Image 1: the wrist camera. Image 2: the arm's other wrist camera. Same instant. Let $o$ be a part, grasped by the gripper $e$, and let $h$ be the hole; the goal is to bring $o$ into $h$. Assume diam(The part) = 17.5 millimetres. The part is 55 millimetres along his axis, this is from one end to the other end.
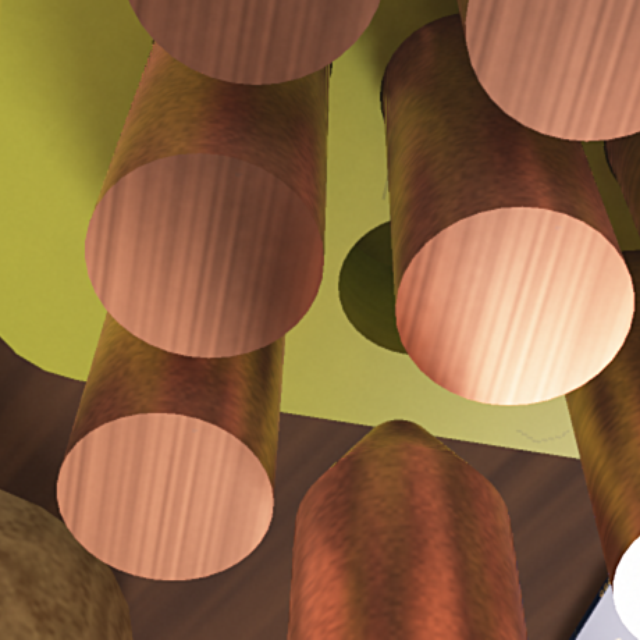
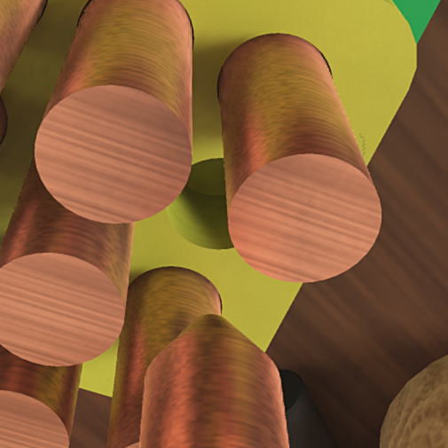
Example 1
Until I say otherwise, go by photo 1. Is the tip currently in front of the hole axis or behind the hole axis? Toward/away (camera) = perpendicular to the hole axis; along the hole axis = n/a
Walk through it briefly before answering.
Photo 1: tip at [398, 446], hole at [421, 286]
Photo 2: tip at [210, 331], hole at [219, 205]
Let g be the gap along the axis, d the offset away from photo 1's camera, and s the offset to the right in photo 1
s ≈ -3.4 mm
In photo 1 it looks 13.8 mm out along the axis: 0.55 g + 0.83 d + 0.02 s = 13.8
In photo 2 it looks -2.2 mm across the axis (right is positive): 0.99 d + 0.16 s = -2.2
Solving: g = 27.7 mm, d = -1.7 mm
Final answer: In front

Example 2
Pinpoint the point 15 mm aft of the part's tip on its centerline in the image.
[404, 575]

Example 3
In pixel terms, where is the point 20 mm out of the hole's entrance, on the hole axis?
[432, 404]

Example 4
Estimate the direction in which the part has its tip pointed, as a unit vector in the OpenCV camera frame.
[0.04, -0.43, 0.90]

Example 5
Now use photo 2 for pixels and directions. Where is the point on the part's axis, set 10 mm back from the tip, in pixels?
[212, 384]

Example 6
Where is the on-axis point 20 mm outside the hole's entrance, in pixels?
[223, 278]

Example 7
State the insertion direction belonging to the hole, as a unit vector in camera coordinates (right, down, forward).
[0.02, -0.43, 0.90]

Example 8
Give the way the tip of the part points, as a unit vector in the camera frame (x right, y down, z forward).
[0.03, -0.44, 0.90]

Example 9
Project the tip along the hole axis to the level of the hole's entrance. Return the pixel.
[207, 221]

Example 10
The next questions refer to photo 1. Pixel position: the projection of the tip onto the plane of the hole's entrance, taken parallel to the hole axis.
[389, 275]

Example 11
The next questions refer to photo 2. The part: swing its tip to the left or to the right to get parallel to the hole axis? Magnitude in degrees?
0 deg
